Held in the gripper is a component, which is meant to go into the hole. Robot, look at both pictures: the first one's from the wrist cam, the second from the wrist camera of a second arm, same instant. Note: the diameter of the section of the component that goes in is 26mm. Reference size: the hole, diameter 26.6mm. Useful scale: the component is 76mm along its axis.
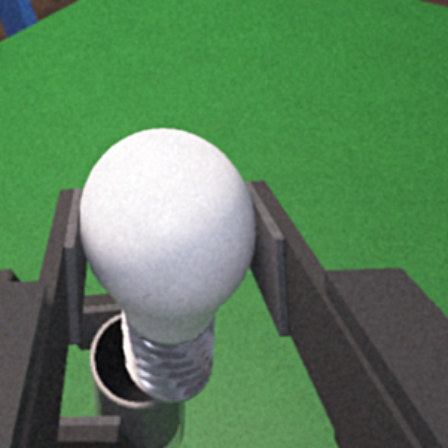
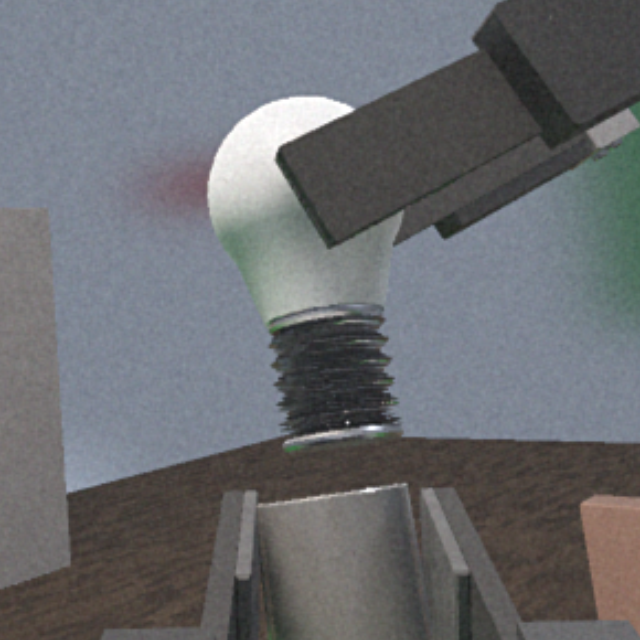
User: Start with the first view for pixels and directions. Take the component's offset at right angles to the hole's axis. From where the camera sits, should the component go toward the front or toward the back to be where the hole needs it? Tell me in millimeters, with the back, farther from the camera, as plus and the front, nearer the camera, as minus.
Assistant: +6.3 mm
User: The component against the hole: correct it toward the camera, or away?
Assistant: away
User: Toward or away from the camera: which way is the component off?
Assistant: Toward the camera
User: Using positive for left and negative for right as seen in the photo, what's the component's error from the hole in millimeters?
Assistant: -9.7 mm
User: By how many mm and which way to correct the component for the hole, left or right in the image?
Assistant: 9.7 mm left
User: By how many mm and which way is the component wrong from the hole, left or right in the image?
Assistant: 9.7 mm right
